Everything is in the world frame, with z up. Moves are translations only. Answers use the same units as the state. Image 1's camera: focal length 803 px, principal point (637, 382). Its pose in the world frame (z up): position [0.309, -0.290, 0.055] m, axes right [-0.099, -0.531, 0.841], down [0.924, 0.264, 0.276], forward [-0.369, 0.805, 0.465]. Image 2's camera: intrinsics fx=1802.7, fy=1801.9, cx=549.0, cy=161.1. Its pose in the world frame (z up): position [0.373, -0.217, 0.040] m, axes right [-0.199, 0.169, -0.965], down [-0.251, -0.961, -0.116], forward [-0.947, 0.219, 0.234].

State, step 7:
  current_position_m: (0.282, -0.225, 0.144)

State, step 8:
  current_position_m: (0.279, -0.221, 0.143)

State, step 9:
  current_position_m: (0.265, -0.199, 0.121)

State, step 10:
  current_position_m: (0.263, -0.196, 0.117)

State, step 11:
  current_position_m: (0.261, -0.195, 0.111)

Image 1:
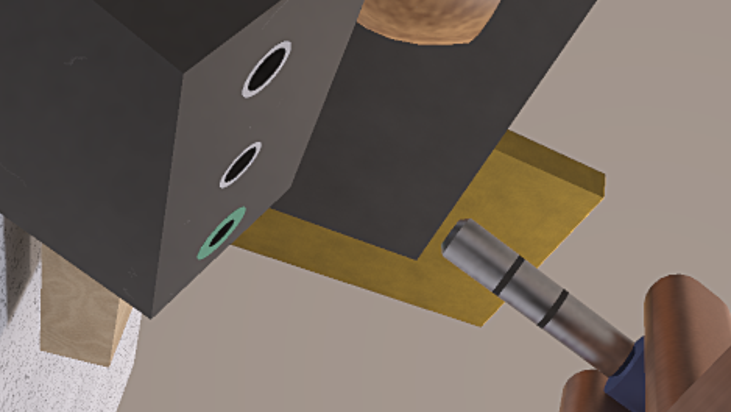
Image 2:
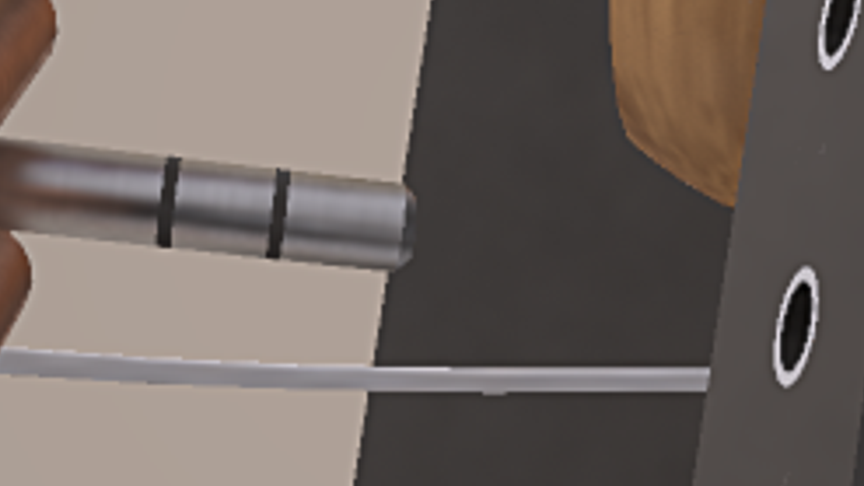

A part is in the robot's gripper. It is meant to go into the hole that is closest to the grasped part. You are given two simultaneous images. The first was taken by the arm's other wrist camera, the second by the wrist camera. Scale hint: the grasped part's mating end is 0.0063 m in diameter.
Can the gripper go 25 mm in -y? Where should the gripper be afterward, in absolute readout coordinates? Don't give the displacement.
(0.261, -0.220, 0.111)
